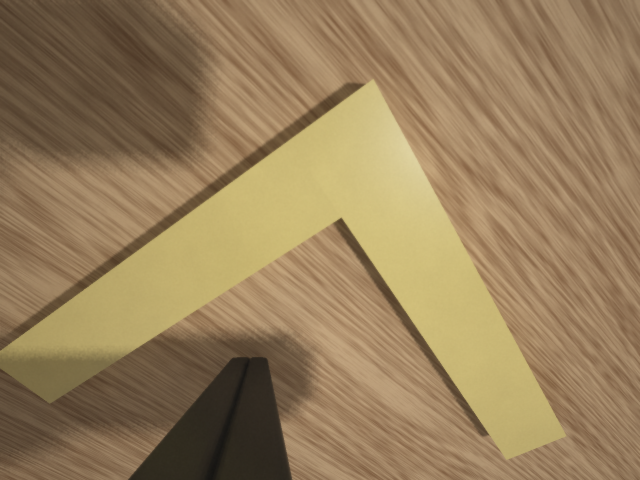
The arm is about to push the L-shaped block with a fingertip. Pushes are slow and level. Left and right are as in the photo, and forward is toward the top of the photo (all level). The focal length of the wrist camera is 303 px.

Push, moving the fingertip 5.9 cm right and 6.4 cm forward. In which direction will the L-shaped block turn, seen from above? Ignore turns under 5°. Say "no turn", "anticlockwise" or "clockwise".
no turn

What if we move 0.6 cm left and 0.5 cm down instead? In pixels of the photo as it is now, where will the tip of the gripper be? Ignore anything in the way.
(237, 356)

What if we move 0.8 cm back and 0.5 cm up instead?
(250, 396)
